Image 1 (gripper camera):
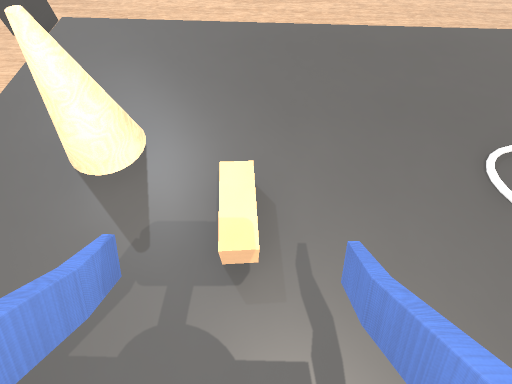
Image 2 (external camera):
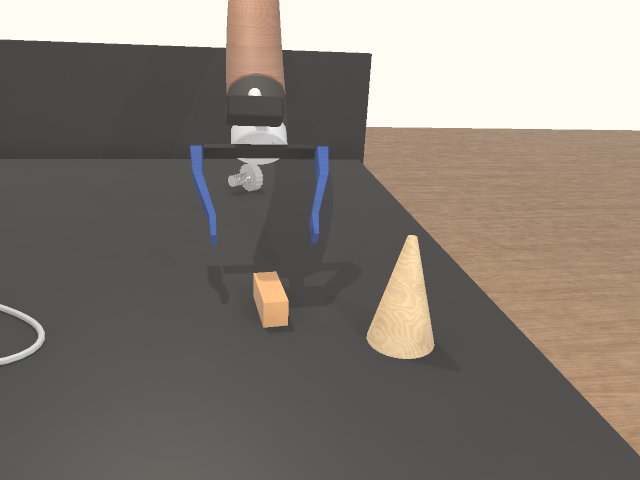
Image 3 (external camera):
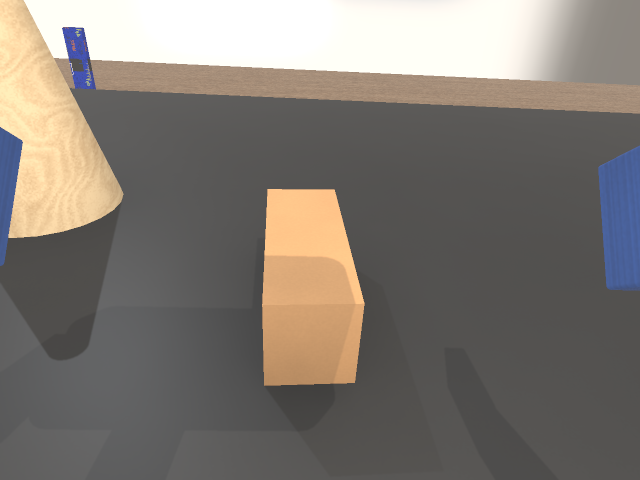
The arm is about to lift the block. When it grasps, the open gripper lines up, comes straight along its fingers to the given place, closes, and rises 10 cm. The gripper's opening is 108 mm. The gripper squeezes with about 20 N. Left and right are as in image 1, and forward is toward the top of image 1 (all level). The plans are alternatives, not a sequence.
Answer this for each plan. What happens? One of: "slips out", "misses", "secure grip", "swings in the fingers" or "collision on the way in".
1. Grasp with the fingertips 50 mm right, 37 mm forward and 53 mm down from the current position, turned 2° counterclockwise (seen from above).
collision on the way in
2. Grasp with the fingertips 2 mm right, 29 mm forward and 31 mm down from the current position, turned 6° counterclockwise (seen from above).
secure grip
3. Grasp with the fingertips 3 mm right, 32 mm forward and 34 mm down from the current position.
secure grip
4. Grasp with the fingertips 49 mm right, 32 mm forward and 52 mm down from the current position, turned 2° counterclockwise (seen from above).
collision on the way in
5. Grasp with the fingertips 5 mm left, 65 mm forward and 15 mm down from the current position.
misses
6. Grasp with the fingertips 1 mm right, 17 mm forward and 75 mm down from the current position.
collision on the way in
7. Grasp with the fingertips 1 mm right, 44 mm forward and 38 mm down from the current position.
secure grip
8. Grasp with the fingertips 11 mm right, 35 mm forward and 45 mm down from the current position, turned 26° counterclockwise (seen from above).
secure grip
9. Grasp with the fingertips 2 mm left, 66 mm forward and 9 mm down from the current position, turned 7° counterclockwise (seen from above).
misses
